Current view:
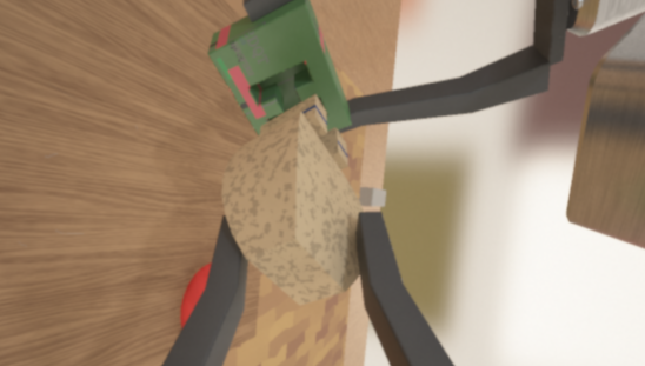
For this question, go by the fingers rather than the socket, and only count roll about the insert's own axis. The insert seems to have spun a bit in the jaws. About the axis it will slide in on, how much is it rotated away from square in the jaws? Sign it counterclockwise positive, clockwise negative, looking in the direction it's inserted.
31°
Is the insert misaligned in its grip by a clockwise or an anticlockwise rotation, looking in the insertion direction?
Anticlockwise
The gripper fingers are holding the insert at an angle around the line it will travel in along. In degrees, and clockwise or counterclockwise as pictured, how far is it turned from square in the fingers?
31 degrees, counterclockwise
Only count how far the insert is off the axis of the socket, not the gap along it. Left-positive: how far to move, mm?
7 mm
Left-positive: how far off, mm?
-7 mm
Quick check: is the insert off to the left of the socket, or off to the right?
It's off to the right.
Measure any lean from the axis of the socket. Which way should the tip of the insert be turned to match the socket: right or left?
Left
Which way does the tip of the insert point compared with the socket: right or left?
Right
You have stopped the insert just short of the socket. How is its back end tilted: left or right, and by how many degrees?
Left, 3°
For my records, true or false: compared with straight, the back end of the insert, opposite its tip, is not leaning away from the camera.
True
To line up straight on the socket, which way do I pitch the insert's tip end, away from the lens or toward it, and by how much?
Toward the lens, 2°
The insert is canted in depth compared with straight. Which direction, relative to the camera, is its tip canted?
Away from the camera
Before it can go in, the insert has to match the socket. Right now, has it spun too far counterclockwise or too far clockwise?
counterclockwise
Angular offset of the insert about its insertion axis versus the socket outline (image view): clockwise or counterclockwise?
counterclockwise
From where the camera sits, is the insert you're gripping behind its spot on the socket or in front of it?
Behind
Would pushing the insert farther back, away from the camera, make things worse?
Yes
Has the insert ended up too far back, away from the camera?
Yes
